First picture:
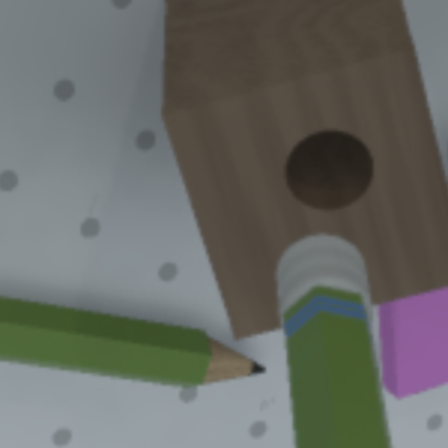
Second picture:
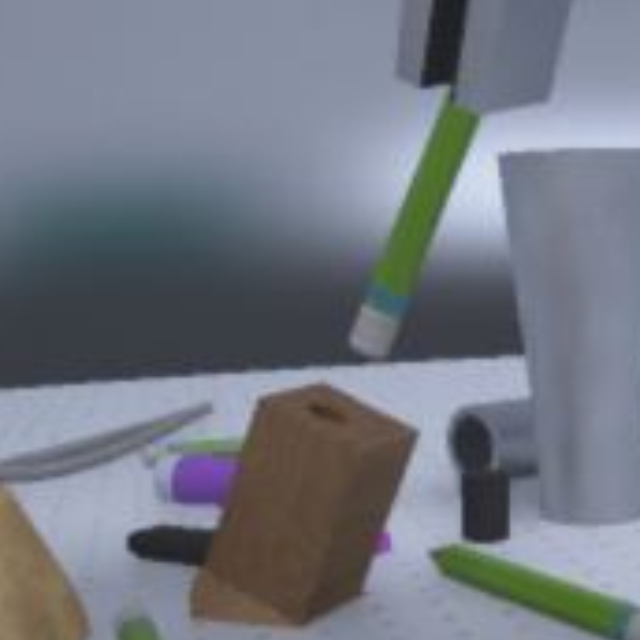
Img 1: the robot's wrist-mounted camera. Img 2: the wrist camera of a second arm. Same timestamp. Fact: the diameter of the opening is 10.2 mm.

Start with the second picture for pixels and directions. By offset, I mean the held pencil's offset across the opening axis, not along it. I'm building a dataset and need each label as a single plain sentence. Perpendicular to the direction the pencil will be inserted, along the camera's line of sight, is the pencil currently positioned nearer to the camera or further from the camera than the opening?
It is positioned further from the camera.
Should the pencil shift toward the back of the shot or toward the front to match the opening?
Toward the front
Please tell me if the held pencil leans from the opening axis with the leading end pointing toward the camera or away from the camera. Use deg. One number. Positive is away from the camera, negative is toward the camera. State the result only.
-1
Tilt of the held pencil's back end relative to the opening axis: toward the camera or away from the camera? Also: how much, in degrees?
1° away
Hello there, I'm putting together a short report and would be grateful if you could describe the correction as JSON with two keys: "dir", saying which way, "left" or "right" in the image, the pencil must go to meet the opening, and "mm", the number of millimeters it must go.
{"dir": "left", "mm": 4}
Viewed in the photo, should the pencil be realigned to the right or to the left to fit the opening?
Left
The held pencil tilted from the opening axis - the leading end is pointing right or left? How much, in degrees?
1° left
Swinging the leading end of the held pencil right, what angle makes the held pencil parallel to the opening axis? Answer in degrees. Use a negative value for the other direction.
1
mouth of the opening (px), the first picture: (329, 170)
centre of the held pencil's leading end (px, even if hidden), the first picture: (320, 268)
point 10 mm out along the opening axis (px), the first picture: (336, 210)
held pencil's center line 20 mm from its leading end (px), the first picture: (334, 374)
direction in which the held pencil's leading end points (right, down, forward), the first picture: [0.00, -0.54, 0.84]
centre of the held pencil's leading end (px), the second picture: (366, 351)
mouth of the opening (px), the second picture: (327, 413)
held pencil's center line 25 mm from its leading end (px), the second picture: (405, 252)
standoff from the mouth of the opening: 17 mm
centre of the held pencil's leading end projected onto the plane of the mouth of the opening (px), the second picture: (343, 417)
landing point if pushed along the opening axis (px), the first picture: (310, 196)
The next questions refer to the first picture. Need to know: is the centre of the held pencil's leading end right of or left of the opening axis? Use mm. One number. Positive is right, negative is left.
-3
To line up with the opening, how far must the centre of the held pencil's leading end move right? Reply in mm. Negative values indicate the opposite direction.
3
